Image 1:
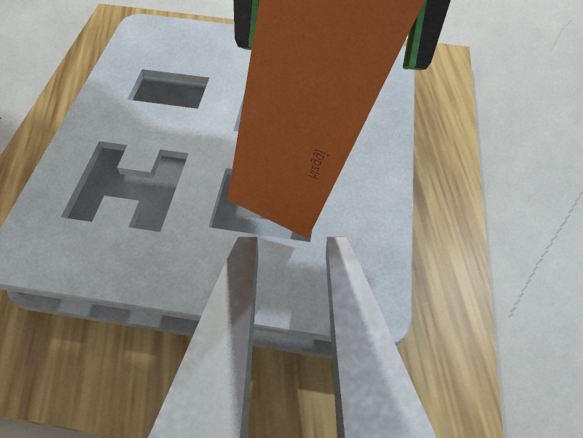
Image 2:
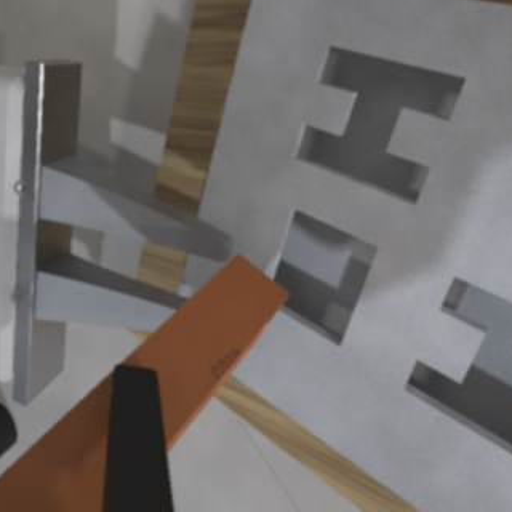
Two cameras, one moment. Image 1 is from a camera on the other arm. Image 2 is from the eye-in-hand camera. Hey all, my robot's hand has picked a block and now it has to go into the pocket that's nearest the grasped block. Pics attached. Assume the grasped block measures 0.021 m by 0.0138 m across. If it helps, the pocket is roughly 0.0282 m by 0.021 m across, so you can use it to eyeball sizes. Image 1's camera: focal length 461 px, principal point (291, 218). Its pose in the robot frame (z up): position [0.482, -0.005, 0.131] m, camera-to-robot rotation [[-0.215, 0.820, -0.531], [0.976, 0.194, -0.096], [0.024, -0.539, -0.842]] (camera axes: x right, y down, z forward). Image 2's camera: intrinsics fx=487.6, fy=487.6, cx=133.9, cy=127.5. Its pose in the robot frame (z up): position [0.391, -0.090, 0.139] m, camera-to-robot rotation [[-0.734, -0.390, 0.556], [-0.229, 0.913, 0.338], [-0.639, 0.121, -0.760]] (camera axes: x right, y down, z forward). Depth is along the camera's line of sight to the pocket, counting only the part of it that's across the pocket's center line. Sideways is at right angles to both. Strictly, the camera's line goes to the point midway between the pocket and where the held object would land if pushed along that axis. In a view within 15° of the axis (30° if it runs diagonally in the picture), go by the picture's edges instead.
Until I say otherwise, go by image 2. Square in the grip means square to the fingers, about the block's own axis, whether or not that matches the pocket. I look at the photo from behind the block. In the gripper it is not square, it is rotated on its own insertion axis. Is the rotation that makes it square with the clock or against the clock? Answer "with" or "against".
against
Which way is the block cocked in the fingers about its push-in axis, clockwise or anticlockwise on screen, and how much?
clockwise, 14°
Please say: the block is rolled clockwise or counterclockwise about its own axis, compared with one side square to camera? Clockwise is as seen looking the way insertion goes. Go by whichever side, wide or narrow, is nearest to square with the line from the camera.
counterclockwise
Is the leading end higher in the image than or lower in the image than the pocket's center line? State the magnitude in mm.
higher, 6.4 mm
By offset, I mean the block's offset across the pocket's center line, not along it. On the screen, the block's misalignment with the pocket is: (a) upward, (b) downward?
(a) upward
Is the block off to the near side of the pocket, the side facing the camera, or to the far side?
far
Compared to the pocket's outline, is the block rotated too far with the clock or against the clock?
with
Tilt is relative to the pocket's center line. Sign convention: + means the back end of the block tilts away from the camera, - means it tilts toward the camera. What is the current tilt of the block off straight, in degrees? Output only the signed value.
+9
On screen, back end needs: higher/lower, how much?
Higher, 5°
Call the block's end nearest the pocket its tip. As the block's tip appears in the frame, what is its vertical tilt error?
Tip tilted up
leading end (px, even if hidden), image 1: (278, 199)
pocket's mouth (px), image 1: (265, 203)
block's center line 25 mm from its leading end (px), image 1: (301, 130)
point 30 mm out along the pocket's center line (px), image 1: (262, 128)
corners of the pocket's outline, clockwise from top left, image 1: (225, 167), (319, 180), (310, 242), (208, 227)
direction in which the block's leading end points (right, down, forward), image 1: [-0.21, 0.51, 0.83]
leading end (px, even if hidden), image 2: (248, 298)
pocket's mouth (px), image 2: (315, 276)
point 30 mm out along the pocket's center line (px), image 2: (262, 328)
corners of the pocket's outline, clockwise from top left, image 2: (292, 207), (378, 247), (340, 346), (262, 300)
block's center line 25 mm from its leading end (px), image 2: (187, 365)
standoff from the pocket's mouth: 15.9 mm
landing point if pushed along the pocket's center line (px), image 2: (276, 275)
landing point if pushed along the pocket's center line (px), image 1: (278, 233)
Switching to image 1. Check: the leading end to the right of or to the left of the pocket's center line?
right
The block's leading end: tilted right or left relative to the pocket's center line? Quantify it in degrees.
left, 10°
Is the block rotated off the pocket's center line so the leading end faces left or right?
left
